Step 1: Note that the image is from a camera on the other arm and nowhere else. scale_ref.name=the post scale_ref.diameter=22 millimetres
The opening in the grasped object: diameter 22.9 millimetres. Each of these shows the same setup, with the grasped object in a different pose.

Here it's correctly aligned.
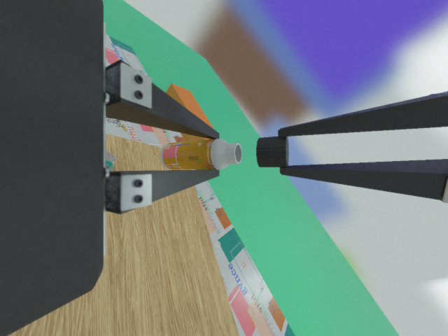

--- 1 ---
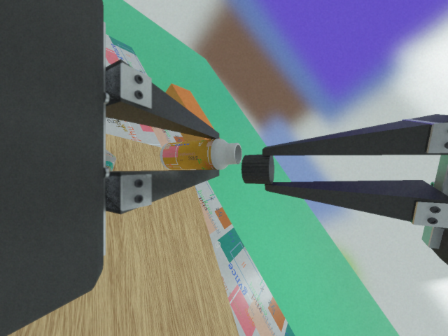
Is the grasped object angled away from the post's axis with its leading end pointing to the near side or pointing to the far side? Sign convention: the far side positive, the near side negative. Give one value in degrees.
0
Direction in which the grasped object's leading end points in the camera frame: [-0.90, 0.01, 0.43]
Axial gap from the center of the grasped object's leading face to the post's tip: 8.4 mm

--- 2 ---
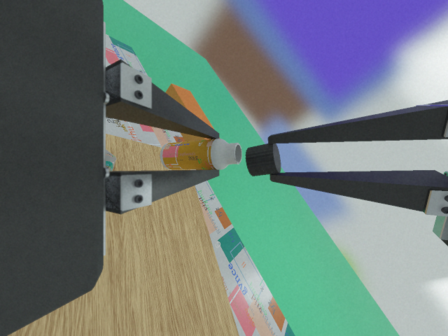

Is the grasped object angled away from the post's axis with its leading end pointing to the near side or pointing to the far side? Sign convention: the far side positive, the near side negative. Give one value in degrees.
3
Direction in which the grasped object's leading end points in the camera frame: [-0.86, 0.14, 0.48]
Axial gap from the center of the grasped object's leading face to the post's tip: 14.0 mm

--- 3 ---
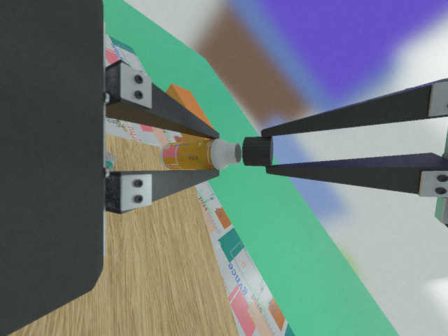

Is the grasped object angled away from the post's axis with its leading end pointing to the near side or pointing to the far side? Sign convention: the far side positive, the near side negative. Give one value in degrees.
-4
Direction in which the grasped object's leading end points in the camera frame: [-0.93, -0.04, 0.36]
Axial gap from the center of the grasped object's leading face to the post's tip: 8.3 mm

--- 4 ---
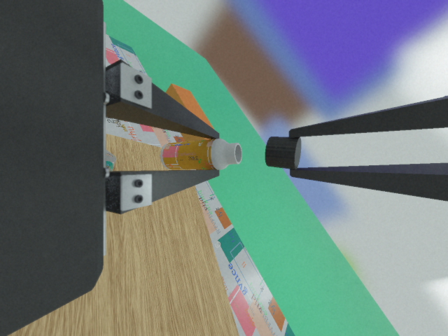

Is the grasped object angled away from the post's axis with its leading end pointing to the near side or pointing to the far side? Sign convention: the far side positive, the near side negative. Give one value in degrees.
7
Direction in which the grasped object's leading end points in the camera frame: [-0.84, -0.13, 0.53]
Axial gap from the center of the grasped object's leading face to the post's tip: 31.4 mm

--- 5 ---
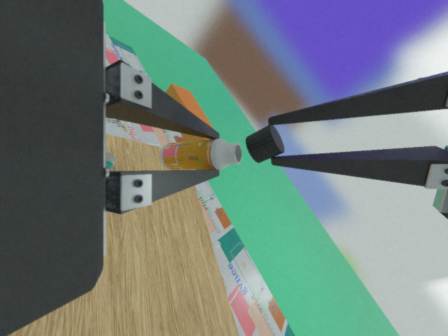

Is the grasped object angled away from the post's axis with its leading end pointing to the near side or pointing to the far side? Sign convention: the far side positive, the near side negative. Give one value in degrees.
7
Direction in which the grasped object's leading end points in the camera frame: [-0.77, 0.35, 0.54]
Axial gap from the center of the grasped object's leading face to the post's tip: 15.9 mm
